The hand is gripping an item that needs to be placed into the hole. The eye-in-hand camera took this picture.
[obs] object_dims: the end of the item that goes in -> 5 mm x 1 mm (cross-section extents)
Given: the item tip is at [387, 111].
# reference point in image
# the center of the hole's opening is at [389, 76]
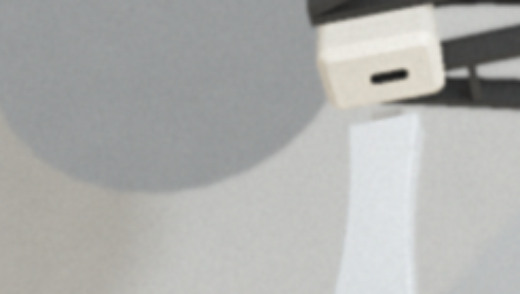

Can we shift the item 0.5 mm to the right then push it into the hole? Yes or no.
No. Swing the item's tail end 4 degrees to the right and 2 degrees away from the viewer, pivoting on its tip. Twist it 3 degrees clockwise, as seen from its tail end. Then make that move, and guide it straight in.
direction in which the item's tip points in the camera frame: [-0.01, -0.50, 0.87]
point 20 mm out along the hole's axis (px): [393, 161]
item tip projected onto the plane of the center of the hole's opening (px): [386, 79]
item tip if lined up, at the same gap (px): [391, 109]
